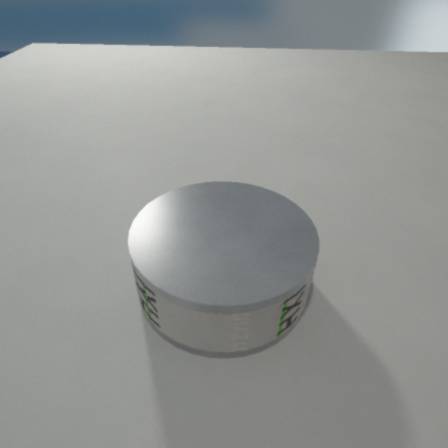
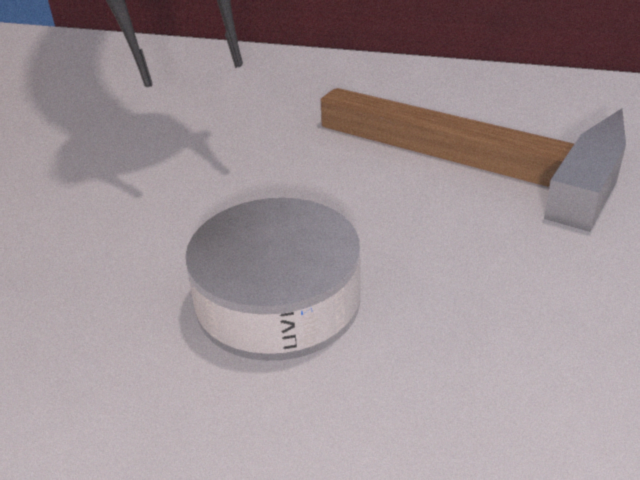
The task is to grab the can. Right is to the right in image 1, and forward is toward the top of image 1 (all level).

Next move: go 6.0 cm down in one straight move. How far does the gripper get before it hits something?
All the way
